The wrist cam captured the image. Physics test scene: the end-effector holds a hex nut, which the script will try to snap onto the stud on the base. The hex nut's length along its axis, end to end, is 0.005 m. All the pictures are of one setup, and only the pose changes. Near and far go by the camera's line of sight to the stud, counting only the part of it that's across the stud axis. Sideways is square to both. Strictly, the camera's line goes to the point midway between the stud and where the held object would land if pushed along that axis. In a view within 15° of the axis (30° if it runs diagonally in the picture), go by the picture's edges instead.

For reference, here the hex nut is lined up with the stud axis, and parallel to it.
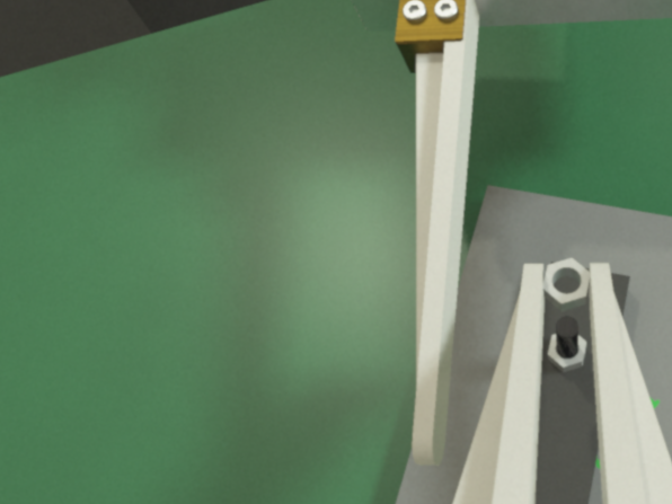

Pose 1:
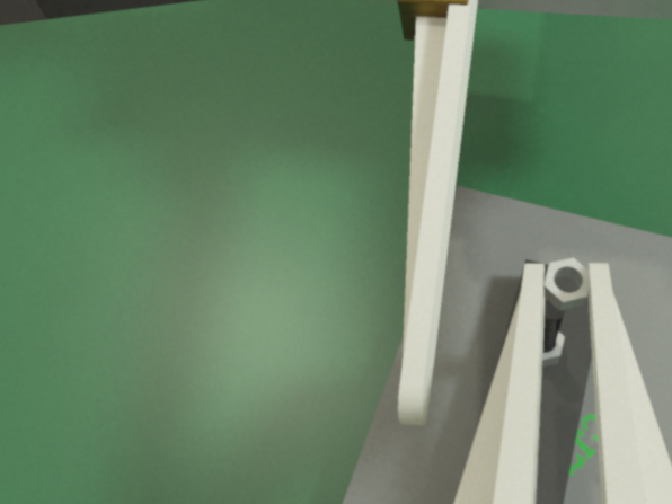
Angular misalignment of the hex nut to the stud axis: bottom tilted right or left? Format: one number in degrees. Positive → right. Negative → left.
-2

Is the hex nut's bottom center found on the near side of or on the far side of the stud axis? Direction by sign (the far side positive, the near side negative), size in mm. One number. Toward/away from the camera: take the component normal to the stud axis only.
-1.2

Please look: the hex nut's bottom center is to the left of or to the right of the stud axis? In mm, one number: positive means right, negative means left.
1.6

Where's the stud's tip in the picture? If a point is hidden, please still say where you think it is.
(552, 309)

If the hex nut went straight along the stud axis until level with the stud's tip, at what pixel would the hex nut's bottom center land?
(557, 315)

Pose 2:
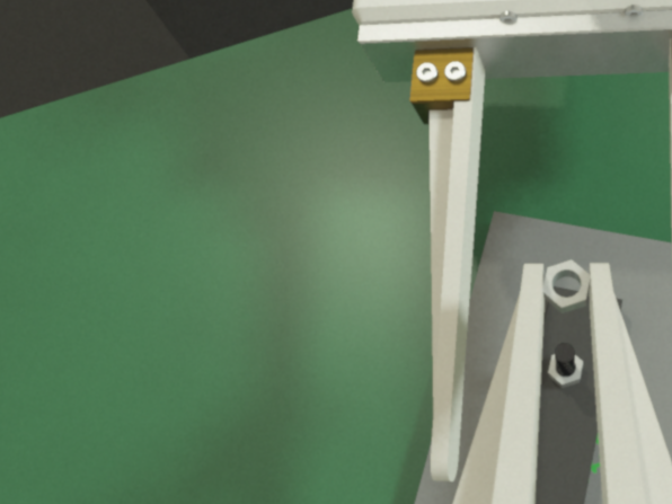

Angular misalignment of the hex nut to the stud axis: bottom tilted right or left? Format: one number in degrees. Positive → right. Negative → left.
1

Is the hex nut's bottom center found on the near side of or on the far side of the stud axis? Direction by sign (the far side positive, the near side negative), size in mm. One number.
0.1

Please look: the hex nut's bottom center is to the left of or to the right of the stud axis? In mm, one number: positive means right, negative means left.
1.4

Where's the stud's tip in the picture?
(564, 352)

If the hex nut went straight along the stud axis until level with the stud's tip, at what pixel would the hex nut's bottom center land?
(569, 351)

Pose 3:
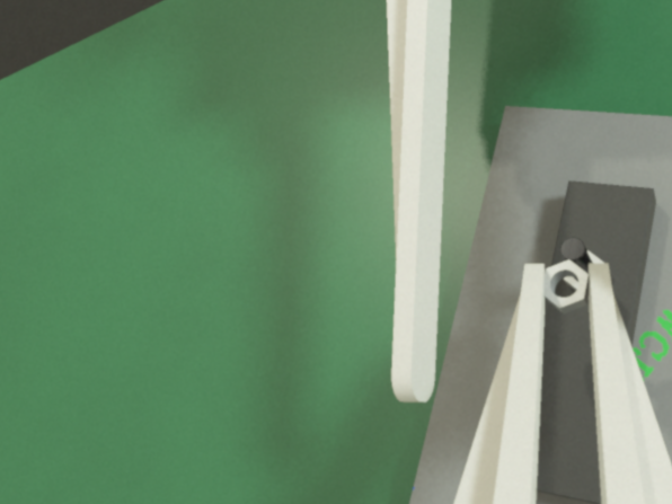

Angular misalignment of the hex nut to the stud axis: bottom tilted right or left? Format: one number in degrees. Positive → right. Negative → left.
0

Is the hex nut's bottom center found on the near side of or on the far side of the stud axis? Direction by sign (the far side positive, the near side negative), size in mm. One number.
-10.3

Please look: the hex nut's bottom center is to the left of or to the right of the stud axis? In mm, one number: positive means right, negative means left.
-5.5

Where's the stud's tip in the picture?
(572, 248)

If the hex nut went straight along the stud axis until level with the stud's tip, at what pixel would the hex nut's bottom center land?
(572, 296)
